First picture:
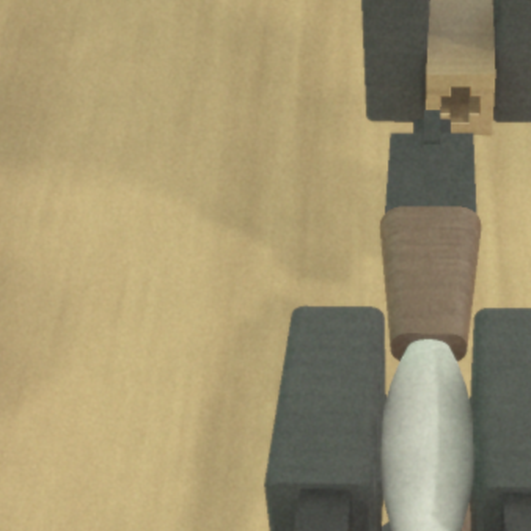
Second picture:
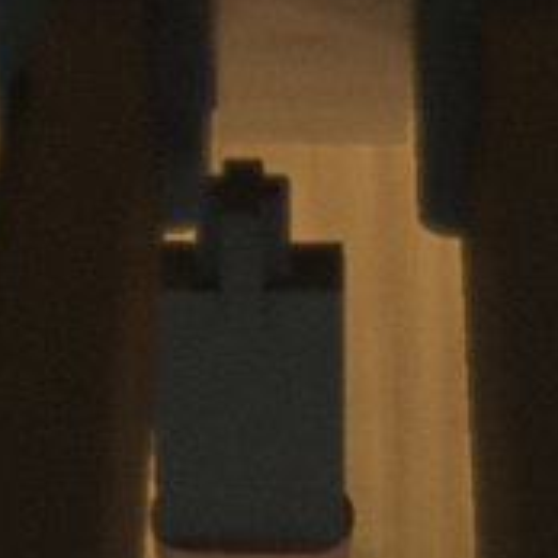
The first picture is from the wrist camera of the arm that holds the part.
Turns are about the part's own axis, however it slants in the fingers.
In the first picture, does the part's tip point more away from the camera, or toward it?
Away
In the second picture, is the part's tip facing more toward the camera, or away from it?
Toward
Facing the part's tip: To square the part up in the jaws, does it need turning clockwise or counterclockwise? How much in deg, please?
0°
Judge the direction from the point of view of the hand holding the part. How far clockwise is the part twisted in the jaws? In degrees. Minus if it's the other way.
0
